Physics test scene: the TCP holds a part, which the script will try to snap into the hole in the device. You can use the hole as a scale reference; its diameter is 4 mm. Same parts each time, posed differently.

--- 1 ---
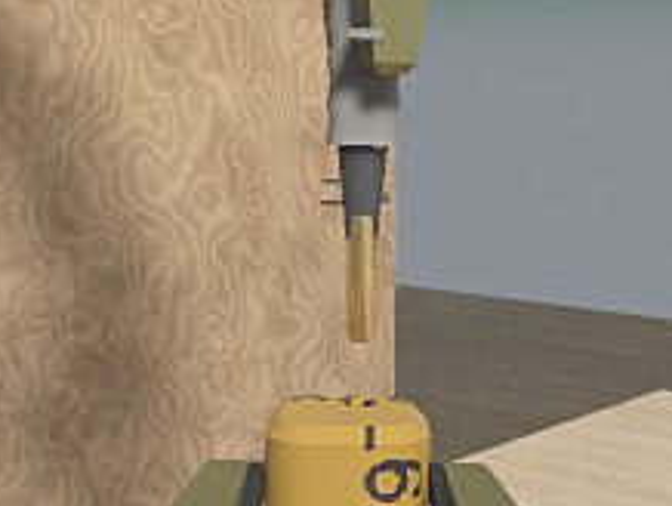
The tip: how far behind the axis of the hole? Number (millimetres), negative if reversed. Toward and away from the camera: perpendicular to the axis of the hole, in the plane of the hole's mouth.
0.0
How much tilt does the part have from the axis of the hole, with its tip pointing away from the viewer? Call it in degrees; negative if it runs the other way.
0
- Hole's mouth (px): [359, 403]

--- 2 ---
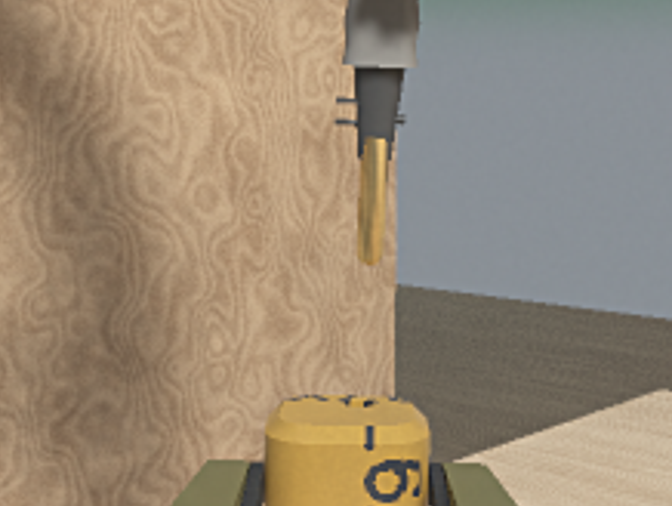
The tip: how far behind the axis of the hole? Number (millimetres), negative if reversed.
0.2
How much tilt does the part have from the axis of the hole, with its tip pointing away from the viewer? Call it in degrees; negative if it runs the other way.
8
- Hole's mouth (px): [359, 403]

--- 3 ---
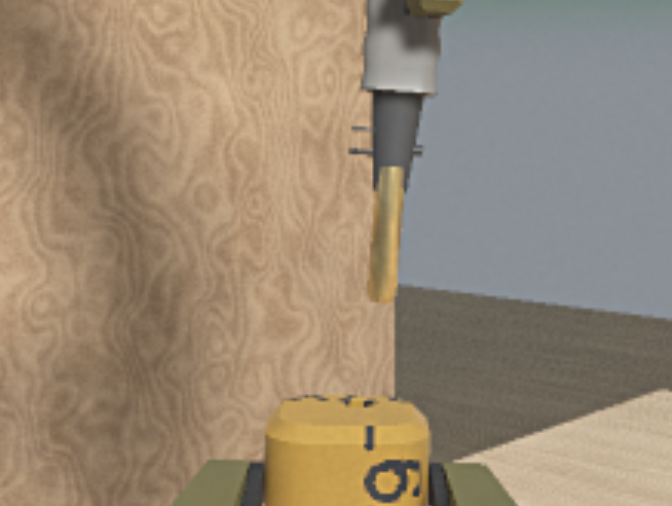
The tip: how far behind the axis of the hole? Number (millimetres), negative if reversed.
-9.4
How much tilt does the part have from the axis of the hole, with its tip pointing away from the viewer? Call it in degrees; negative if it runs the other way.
-3
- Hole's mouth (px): [359, 403]

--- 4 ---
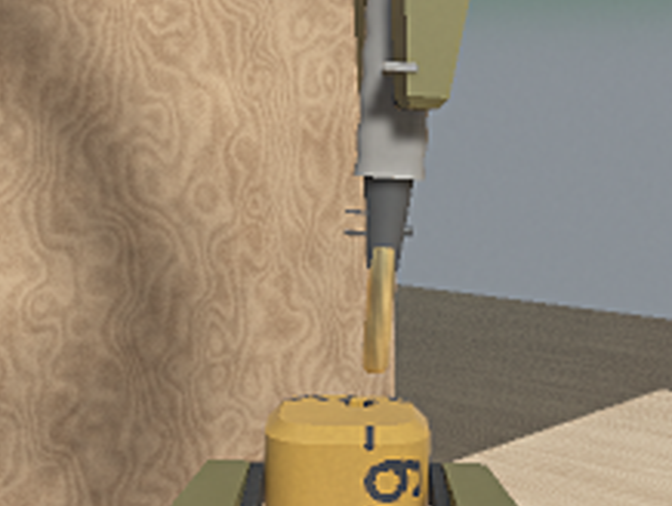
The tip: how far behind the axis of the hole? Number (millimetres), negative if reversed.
0.4
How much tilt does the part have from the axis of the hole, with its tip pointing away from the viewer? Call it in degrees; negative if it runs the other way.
-3
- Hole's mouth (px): [359, 403]

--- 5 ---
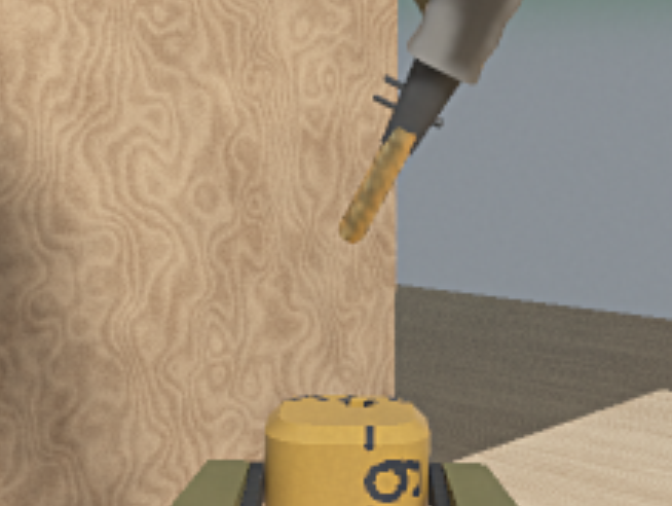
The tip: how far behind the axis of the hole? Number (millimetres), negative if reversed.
-3.1
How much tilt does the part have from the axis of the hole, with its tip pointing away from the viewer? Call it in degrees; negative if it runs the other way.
19
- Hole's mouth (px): [359, 403]

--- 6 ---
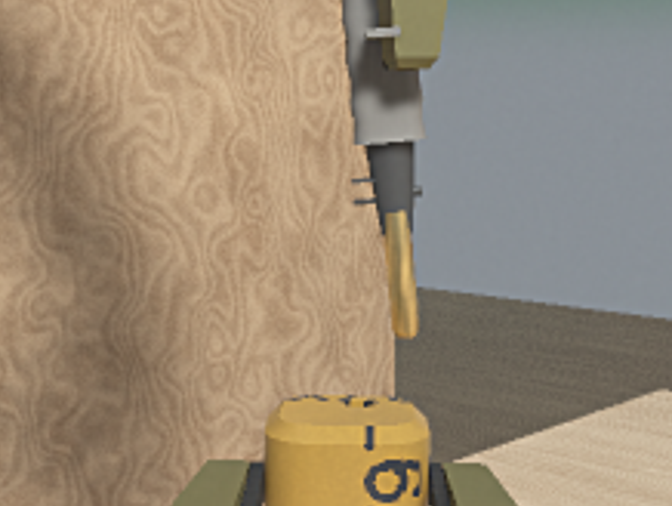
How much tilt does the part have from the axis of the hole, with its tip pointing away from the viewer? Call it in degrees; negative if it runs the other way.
2
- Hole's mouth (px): [359, 403]

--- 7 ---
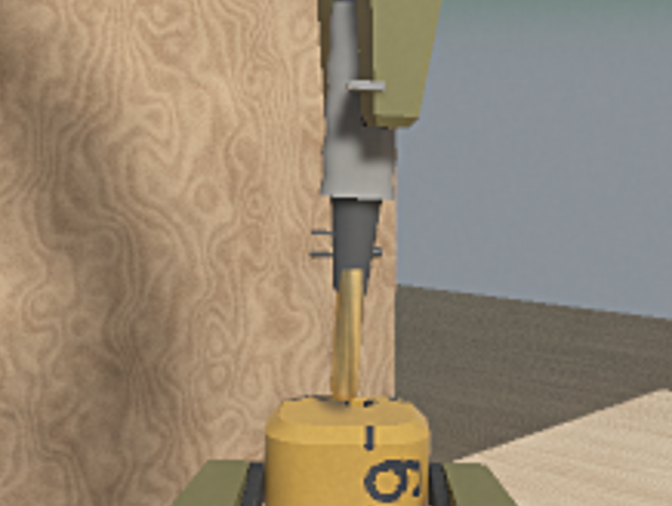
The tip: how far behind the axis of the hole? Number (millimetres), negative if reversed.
-6.4
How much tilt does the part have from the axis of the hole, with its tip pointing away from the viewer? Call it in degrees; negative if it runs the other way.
-1
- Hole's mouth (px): [359, 403]

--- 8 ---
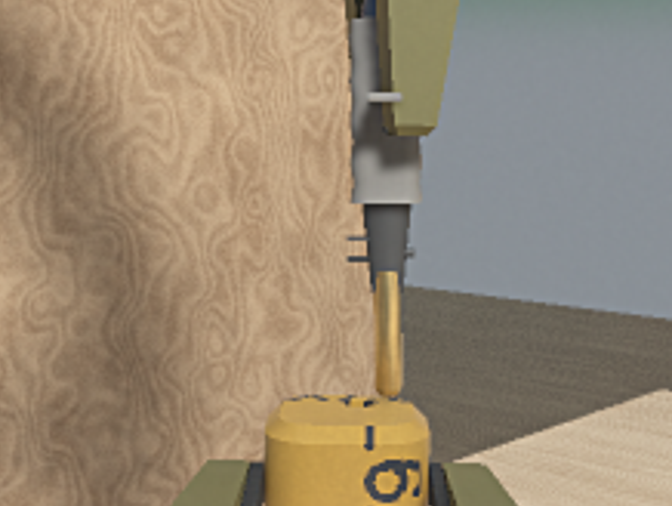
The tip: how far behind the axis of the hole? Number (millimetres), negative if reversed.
1.5
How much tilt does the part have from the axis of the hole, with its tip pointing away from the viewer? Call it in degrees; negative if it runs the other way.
-1
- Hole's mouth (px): [359, 403]
